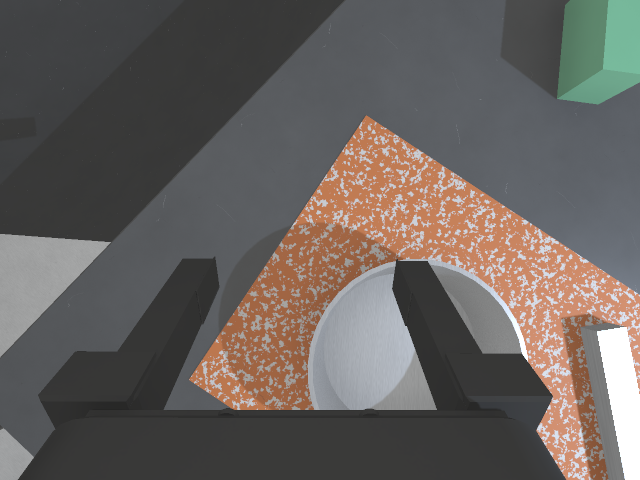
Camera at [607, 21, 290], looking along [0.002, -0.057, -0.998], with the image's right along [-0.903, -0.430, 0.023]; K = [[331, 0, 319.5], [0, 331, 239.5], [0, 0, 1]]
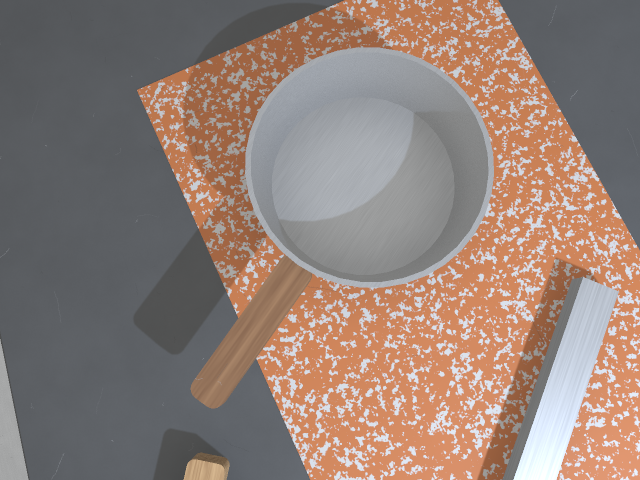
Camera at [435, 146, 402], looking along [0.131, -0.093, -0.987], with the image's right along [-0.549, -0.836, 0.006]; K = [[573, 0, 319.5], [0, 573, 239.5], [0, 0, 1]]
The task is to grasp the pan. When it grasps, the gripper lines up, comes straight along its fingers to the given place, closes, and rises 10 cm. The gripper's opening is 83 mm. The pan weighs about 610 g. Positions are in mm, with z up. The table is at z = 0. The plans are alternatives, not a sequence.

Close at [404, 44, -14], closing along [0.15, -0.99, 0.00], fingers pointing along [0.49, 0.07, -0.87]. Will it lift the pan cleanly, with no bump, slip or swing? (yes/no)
no

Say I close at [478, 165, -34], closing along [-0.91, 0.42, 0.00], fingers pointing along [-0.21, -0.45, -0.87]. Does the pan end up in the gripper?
No
